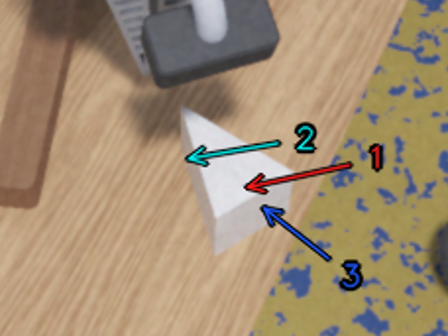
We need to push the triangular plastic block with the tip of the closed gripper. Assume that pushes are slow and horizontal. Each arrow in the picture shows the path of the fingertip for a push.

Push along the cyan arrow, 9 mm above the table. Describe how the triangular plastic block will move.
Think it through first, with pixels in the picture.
The push goes from [278, 143] to [189, 158].
In the picture, it goes mostly left.
The center of mass is at [228, 184]. Projected to the push's height, it's at [227, 195].
The push's line passes above the center of mass.
Pushing left, above the center of mass, turns it counterclockwise.
Answer: It slides, and turns counterclockwise by about 30° (seen from above).
